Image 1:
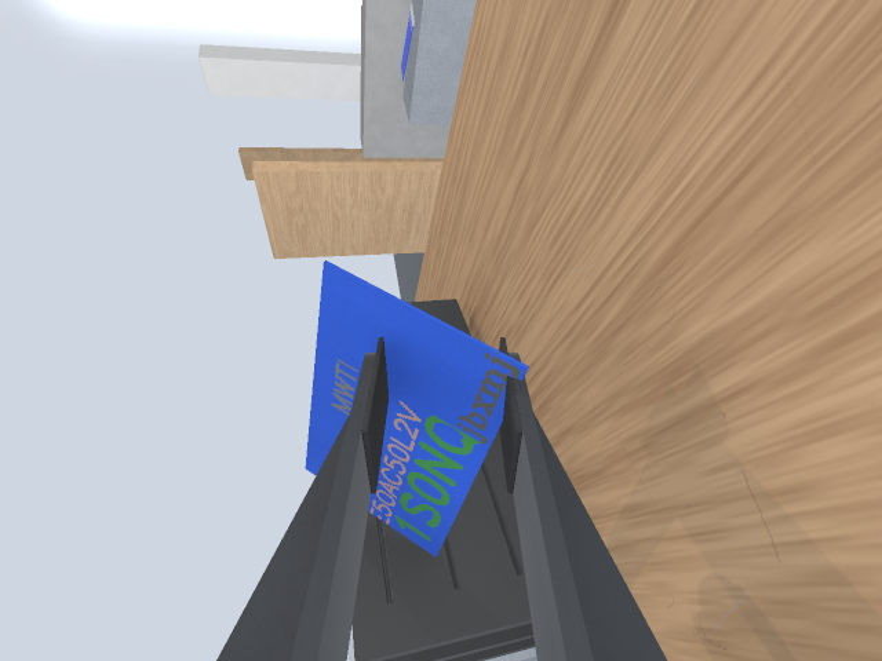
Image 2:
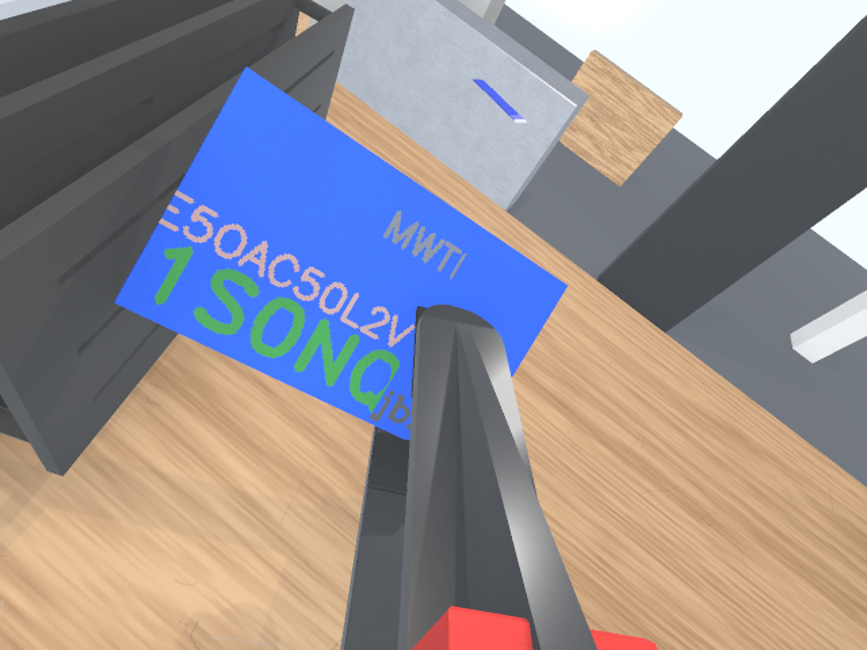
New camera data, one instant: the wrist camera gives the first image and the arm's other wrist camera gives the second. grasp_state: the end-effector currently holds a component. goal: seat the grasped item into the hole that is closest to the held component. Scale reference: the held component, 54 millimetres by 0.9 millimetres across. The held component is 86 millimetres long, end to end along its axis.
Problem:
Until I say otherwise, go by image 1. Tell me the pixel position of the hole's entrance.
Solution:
(378, 515)
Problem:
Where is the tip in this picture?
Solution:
(368, 510)
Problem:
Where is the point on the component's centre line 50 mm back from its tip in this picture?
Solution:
(393, 414)
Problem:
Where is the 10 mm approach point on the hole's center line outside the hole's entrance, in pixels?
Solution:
(379, 501)
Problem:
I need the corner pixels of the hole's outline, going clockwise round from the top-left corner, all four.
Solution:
(367, 448), (372, 447), (393, 601), (387, 603)
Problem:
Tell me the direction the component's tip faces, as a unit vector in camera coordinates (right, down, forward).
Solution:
[-0.23, 0.77, 0.60]
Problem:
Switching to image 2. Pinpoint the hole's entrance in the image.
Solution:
(162, 195)
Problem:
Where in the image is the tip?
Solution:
(179, 186)
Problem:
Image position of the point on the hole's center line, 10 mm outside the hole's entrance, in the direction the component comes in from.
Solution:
(211, 218)
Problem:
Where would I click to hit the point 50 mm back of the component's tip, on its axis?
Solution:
(392, 307)
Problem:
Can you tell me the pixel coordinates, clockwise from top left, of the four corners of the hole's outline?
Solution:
(58, 277), (230, 135), (229, 142), (61, 285)
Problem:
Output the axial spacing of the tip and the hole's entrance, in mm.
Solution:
3 mm
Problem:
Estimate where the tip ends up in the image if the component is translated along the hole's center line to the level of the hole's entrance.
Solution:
(165, 179)
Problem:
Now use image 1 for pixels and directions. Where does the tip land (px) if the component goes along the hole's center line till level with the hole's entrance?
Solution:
(368, 514)
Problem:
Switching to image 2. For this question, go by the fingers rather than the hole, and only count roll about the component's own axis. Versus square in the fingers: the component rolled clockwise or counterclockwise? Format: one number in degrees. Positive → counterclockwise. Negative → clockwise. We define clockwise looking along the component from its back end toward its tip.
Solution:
-28
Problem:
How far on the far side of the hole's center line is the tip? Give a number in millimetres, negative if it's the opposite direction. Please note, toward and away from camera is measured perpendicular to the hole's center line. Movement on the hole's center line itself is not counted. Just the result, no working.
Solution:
-2
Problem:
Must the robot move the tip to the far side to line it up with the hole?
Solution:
Yes
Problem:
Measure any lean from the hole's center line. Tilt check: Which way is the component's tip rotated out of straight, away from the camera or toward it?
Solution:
The tip is rotated 7° toward the camera.
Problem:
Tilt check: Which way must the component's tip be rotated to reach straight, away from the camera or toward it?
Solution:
The tip must be rotated 7° away from the camera.
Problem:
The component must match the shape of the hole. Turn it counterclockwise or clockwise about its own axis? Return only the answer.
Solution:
Clockwise
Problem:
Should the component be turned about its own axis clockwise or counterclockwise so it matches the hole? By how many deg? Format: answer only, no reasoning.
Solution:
Clockwise, 48°
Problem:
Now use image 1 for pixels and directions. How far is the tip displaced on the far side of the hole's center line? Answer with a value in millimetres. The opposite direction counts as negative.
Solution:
1
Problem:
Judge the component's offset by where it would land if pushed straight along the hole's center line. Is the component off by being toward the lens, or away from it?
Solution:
Away from the lens, 1 mm.
